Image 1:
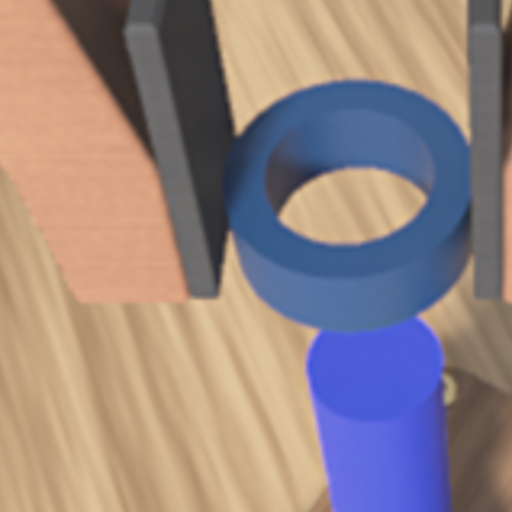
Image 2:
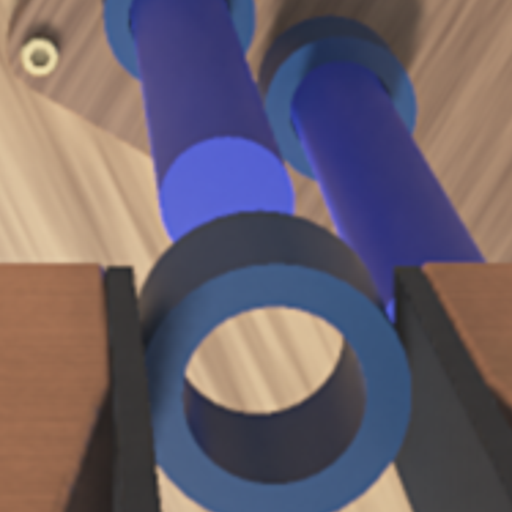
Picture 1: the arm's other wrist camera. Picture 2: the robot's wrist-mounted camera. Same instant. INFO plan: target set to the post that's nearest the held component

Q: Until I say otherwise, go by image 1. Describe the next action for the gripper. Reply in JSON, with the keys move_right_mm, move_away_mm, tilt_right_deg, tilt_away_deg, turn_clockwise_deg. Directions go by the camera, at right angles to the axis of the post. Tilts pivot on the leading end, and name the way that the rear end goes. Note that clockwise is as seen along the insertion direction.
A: {"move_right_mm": 0.1, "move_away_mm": -0.3, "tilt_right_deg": 0, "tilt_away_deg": 0, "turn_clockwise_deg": 0}
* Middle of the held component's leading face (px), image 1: (356, 232)
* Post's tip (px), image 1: (374, 362)
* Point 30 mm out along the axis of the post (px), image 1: (350, 176)
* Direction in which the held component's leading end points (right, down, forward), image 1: [0.00, 0.61, 0.79]
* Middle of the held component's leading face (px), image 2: (258, 330)
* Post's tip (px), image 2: (227, 203)
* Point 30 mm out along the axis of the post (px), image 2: (276, 397)
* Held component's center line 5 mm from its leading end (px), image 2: (267, 368)
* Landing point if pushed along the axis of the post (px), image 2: (225, 201)
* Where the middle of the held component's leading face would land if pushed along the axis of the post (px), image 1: (372, 360)
